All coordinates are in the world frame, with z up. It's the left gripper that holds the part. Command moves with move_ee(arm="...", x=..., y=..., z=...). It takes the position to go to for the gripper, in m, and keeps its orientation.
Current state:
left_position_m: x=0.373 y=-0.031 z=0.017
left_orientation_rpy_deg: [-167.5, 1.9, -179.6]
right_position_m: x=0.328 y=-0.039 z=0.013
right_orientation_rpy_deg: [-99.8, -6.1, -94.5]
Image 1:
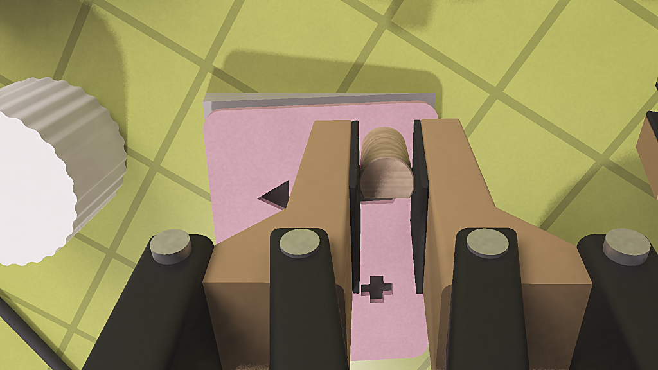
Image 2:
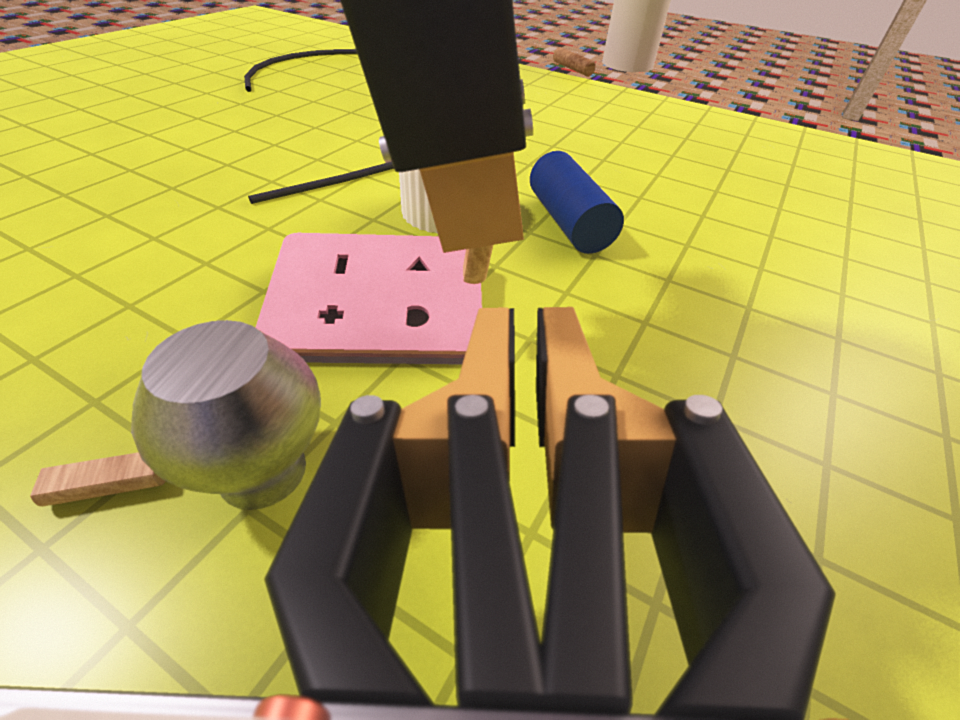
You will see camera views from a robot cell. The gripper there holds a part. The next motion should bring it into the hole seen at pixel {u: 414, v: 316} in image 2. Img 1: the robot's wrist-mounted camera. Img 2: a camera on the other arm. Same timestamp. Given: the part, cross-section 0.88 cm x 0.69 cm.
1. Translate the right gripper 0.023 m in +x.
move_ee(arm="right", x=0.351, y=-0.039, z=0.013)
